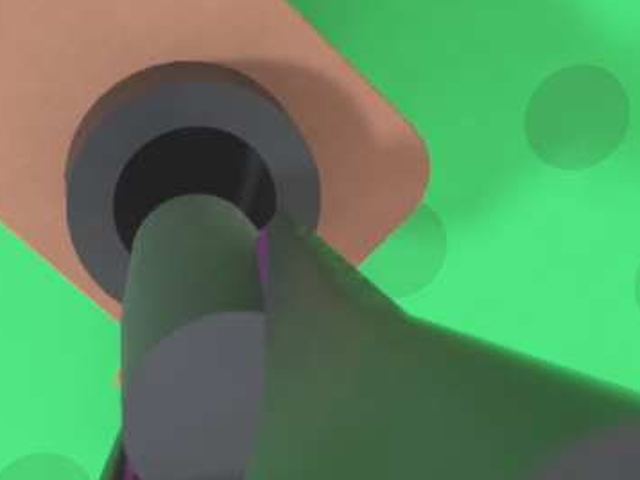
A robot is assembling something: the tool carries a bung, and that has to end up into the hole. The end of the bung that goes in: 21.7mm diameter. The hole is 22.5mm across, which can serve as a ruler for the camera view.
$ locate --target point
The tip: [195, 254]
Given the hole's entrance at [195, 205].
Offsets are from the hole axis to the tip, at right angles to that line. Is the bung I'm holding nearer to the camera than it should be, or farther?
It's farther than it should be.

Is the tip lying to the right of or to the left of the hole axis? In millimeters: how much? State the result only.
2 mm left

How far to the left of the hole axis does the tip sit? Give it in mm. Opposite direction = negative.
2

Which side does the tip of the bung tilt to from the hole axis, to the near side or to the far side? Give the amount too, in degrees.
1° to the far side

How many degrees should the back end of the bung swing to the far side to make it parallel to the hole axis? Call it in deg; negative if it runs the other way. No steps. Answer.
1

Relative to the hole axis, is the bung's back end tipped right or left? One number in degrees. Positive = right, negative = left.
-1

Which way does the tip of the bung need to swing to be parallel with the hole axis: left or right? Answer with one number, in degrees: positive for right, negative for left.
-1
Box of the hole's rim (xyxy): [113, 126, 275, 281]
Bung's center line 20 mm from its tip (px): [210, 314]
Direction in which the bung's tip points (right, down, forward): [-0.08, -0.25, 0.96]
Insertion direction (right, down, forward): [-0.11, -0.26, 0.96]
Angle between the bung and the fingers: 6°
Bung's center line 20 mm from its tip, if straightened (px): [214, 316]
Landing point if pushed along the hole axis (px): [191, 240]
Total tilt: 1°
